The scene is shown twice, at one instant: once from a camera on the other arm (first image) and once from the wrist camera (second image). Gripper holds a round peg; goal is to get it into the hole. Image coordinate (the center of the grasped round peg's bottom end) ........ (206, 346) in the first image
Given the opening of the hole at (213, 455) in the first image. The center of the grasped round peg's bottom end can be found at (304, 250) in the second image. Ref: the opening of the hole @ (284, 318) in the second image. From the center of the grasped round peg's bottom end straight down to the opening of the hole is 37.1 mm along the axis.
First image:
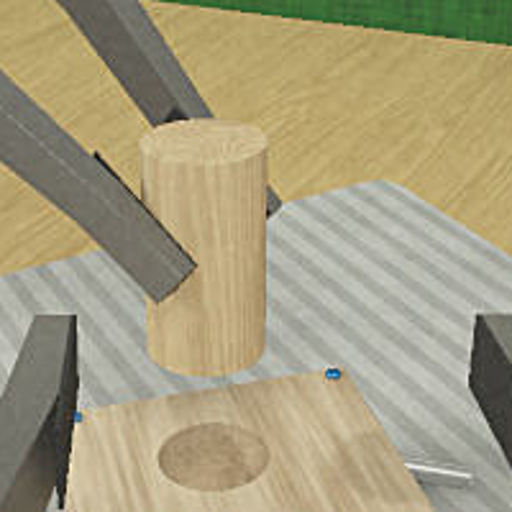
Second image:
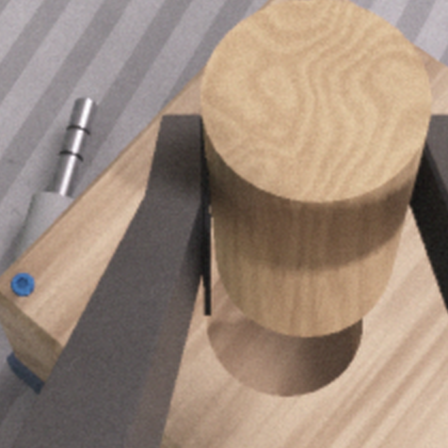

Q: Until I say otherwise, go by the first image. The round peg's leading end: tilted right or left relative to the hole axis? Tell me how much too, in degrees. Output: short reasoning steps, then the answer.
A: Leading end at (206, 346)
50 mm back along its center line: (203, 168)
If it were straight, that would be at (199, 171)
The difference has a component of 4.5 px right
At about 4.11 px/mm, that's 4.5 / 4.11 = 1.1 mm
Its tail end leans asin(1.1 / 50) = 1° that way, so its leading end points left
Answer: left, 1°
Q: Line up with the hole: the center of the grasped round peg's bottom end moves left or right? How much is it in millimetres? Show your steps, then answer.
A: Leading end at (206, 346), hole at (213, 455)
Gap along the axis ≈ 37.1 mm
Pushed straight in, it lands at (210, 458)
Its miss has a component of 3.1 px left
Scale that way ≈ 3.59 px/mm
Offset = 3.1 / 3.59 = 0.9 mm
Answer: right, 0.9 mm
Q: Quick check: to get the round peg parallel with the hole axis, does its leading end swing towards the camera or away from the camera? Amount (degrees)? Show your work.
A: If it were straight, the round peg would be seen about 58° from end-on
It's seen about 60° from end-on
Its tail end leans 60 - 58 = 2° away from the camera, so its leading end points towards the camera
Answer: away, 2°
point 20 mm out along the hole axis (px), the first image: (211, 396)
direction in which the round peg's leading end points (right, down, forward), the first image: [0.03, 0.88, 0.48]
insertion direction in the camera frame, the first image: [0.05, 0.86, 0.50]
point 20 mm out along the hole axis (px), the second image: (289, 284)
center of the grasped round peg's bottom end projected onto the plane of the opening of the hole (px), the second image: (292, 318)
